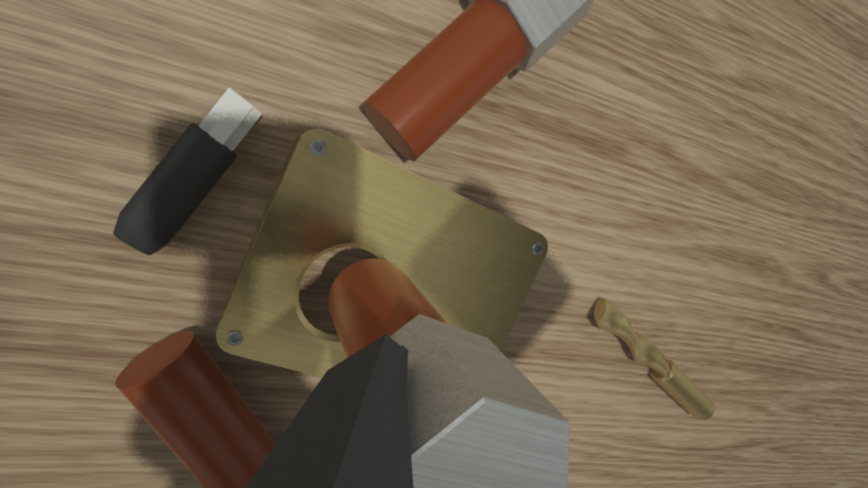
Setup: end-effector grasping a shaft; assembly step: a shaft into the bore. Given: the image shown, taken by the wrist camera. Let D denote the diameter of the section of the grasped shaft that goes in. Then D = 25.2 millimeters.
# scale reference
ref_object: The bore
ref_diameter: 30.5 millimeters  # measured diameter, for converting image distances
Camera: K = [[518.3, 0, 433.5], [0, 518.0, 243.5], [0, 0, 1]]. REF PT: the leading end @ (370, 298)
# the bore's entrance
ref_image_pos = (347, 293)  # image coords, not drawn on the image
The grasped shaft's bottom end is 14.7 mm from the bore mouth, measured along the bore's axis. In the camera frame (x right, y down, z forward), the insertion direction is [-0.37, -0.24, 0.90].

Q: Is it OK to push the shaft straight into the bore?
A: No. Tilt the shaft's tail end 2.7° right, pivoting on its leading end. Shift the shaft 3.9 mm left and 2.9 mm down in the image. Then push it straight in.

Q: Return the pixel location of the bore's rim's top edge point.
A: (345, 248)

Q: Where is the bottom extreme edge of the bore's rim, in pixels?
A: (349, 336)

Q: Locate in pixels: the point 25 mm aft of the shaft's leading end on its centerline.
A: (391, 334)

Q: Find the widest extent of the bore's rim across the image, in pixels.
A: 96

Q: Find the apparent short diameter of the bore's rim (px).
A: 86

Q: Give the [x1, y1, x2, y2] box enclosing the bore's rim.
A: [299, 248, 392, 337]

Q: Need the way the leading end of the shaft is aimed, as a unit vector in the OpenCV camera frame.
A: [-0.32, -0.27, 0.91]

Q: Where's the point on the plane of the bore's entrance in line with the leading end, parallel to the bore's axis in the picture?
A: (359, 283)

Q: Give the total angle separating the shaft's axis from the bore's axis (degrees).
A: 3.0
